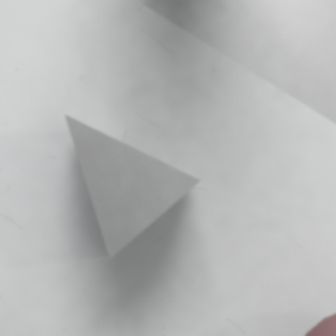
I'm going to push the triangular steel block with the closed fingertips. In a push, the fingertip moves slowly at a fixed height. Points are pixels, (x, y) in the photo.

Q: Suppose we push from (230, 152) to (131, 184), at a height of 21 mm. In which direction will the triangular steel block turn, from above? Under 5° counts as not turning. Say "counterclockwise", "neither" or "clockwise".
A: clockwise
